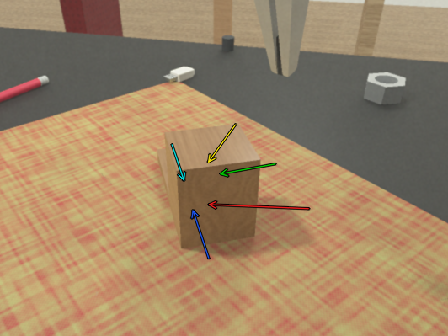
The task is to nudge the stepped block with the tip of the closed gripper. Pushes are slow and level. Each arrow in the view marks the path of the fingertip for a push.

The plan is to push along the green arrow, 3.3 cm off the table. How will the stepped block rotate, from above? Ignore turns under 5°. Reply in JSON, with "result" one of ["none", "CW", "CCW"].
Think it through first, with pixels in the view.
The push goes from (275, 163) to (220, 173).
In the view, it goes mostly left.
The center of mass is at (206, 182). Projected to the push's height, it's at (206, 174).
The push's line passes through the center of mass.
Pushing left, through the center of mass, slides it with almost no turn.
Answer: {"result": "none"}
